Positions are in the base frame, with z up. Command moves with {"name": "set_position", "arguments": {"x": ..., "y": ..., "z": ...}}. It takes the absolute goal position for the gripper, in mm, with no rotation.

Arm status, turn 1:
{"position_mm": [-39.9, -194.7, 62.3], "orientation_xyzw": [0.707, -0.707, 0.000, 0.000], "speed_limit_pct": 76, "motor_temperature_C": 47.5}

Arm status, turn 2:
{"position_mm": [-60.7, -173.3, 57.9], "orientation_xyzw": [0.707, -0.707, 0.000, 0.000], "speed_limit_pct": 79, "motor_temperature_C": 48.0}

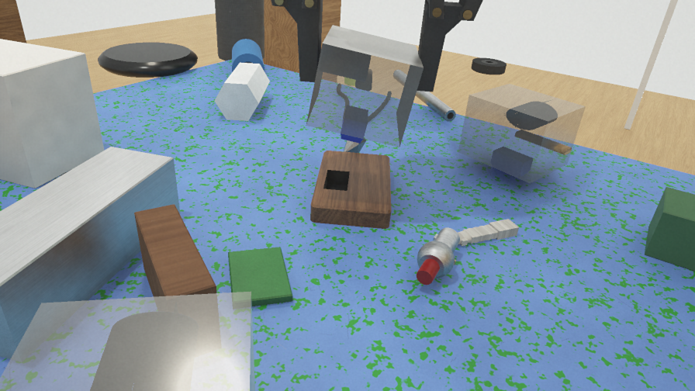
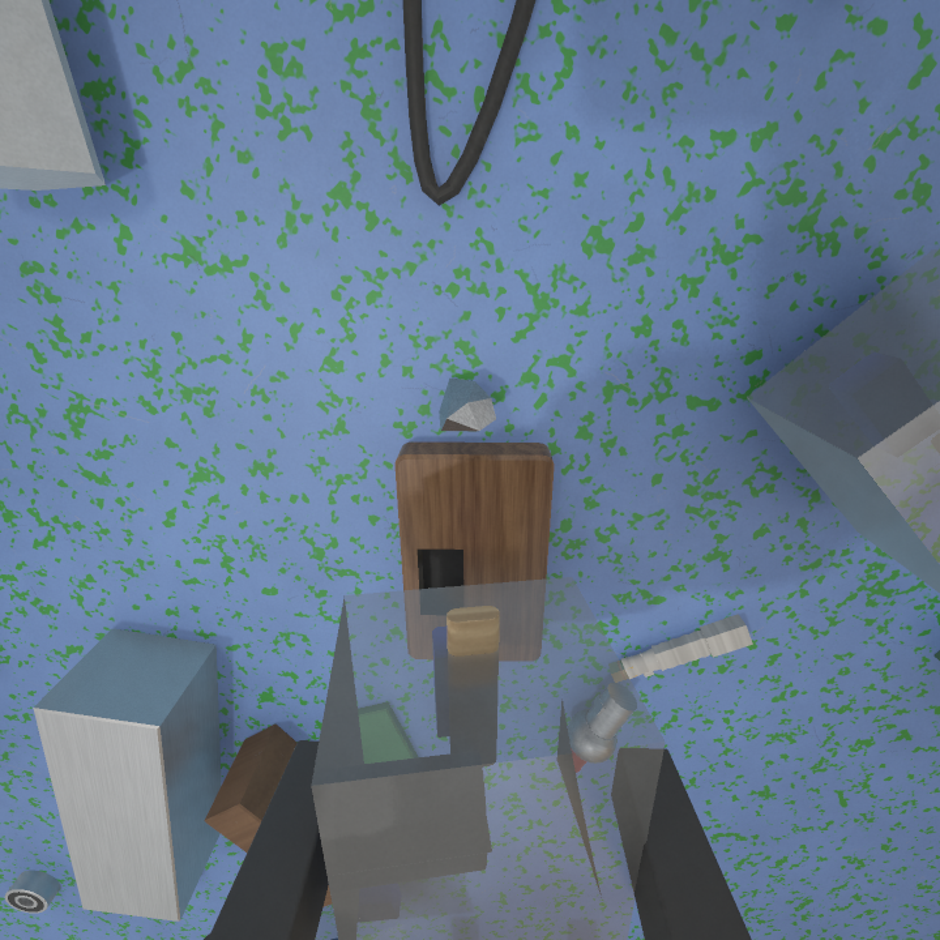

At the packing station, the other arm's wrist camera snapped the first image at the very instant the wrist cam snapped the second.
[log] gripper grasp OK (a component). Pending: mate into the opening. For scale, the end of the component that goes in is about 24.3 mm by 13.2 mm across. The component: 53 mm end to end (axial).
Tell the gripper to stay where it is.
{"name": "set_position", "arguments": {"x": -60.7, "y": -173.3, "z": 57.9}}

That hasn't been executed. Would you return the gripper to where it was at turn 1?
{"name": "set_position", "arguments": {"x": -39.9, "y": -194.7, "z": 62.3}}

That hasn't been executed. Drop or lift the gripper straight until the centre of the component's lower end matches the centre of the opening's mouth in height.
{"name": "set_position", "arguments": {"x": -60.7, "y": -173.3, "z": 27.3}}
